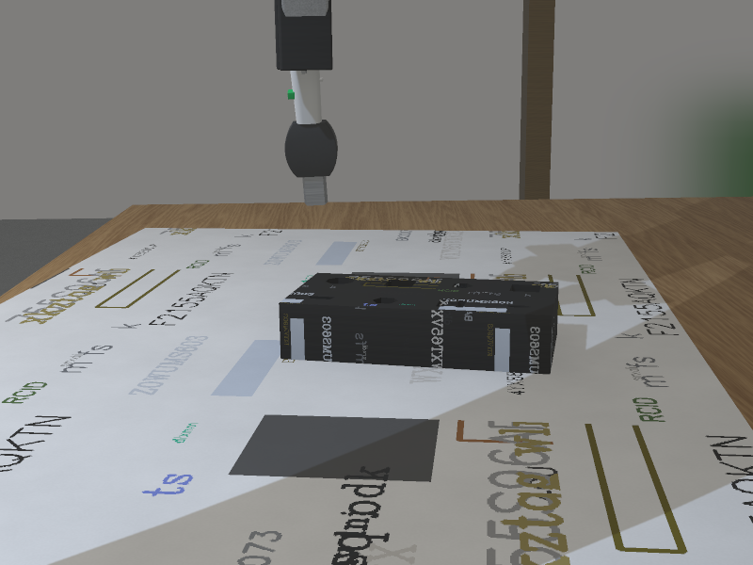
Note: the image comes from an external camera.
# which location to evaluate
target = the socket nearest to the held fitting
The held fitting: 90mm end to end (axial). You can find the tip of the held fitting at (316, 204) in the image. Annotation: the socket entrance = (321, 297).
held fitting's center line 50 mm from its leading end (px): (307, 101)
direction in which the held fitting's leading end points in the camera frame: [0.05, 0.91, 0.42]
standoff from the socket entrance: 47 mm
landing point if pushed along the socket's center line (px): (318, 298)
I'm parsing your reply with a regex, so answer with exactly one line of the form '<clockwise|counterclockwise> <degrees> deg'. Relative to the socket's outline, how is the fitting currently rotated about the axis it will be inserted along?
counterclockwise 12.0 deg
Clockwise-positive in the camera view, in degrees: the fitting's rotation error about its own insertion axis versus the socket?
-12.0°
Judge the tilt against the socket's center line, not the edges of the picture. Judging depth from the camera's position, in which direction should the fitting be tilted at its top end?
Away from the camera's position
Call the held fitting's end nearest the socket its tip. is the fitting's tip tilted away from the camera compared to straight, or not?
yes
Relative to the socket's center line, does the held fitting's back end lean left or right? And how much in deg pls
left, 3.1°
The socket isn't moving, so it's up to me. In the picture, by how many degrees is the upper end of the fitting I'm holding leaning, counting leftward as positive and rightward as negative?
3.1°
